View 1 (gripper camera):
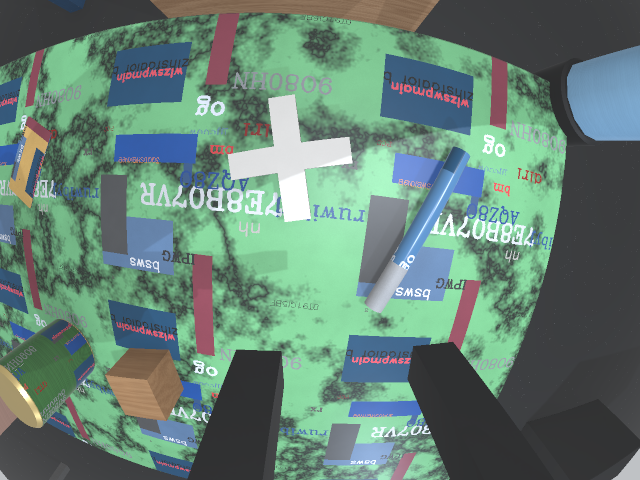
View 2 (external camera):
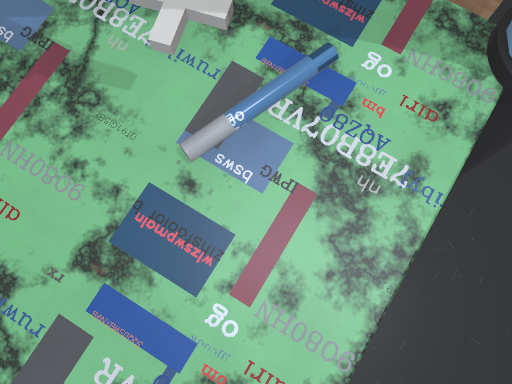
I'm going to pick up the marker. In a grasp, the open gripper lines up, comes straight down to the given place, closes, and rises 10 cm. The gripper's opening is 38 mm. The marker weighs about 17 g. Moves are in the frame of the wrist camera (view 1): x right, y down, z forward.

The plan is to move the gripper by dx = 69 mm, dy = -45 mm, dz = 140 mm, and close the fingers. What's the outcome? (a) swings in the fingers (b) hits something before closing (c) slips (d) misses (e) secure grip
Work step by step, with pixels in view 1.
Open fingertips: (396, 229) and (441, 229)
Their height above the table: 3 mm
Way in: clear.
The fingers overlap it by 13 mm from their tips.
Width at the pads: 24 mm
Once gripped, the pads press on it head-on.
Weight: about 17 g
Center of mass: (419, 231), 0 mm horizontally from the middle of where it's gripped
The pads can hold that.
Answer: e

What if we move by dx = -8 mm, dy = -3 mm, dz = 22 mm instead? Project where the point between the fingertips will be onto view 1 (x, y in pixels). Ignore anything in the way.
(320, 333)

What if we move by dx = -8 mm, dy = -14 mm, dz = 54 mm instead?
(320, 289)

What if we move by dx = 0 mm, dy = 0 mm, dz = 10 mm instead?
(344, 353)

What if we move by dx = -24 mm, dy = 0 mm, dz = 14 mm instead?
(272, 348)

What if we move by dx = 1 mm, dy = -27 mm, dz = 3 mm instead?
(352, 274)

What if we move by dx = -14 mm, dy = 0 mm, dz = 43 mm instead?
(307, 325)

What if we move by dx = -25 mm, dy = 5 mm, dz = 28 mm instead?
(277, 348)

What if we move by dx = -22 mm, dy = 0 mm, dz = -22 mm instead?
(259, 401)
